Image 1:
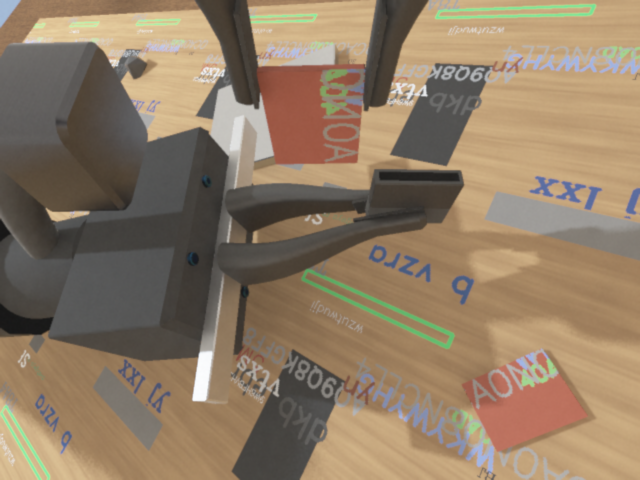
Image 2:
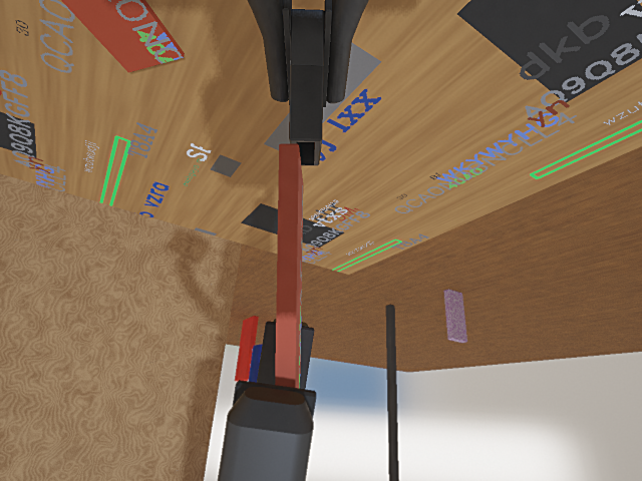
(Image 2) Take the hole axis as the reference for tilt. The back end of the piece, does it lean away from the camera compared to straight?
No

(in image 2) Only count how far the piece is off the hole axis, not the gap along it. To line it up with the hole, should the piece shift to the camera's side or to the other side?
the other side

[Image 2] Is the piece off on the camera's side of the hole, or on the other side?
the camera's side

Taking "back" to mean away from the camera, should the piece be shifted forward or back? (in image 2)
back

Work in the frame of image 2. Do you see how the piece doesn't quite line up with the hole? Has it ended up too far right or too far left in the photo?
It's ended up too far left.

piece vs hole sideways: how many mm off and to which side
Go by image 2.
2.1 mm, left

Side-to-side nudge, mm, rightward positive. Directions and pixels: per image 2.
2.1 mm
